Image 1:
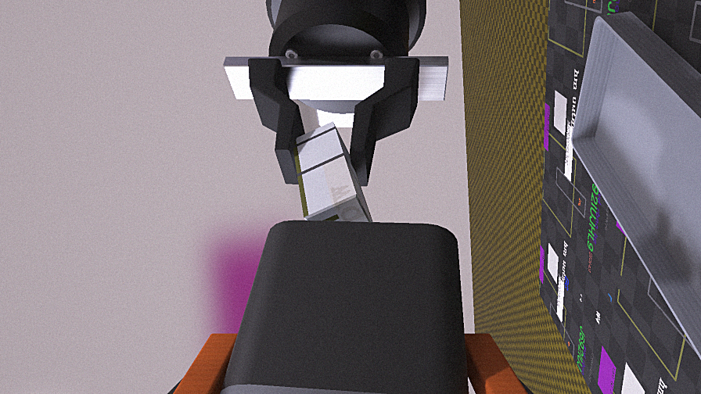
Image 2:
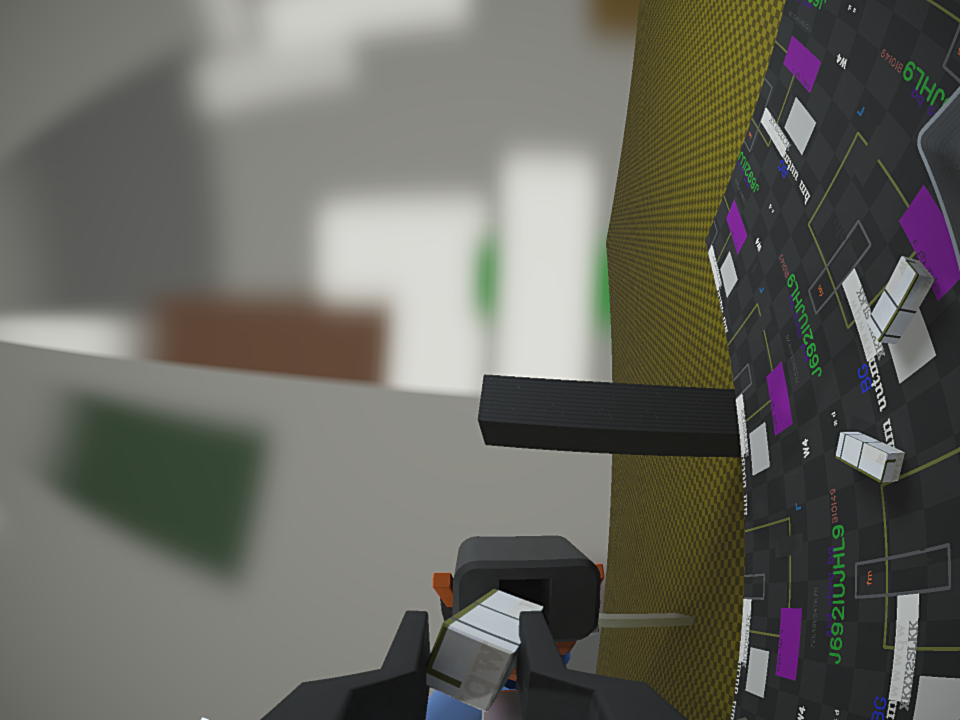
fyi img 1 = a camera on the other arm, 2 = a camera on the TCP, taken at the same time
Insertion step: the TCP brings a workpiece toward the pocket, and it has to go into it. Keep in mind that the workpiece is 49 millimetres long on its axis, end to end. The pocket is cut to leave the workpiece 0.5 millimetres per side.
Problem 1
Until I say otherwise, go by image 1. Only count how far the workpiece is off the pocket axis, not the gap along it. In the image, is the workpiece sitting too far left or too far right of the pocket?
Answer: Left
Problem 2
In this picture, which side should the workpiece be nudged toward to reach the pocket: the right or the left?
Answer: It should be nudged toward the right.
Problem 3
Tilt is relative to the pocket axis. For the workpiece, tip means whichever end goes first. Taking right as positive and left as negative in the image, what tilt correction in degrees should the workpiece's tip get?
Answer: -14.7°
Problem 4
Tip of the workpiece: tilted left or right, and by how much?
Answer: Right by 14.7°
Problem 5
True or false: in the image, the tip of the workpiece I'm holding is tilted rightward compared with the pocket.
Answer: True
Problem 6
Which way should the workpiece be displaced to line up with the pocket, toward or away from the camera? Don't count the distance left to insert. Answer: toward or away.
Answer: away
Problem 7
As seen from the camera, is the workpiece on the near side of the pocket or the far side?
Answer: near
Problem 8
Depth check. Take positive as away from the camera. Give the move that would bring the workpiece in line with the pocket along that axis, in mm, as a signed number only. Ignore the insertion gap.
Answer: +1.6
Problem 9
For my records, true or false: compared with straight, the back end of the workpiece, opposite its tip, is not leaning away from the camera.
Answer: False
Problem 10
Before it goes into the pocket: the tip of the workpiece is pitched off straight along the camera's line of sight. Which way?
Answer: Toward the lens
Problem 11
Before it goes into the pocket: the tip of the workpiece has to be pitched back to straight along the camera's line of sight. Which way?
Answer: Away from the lens
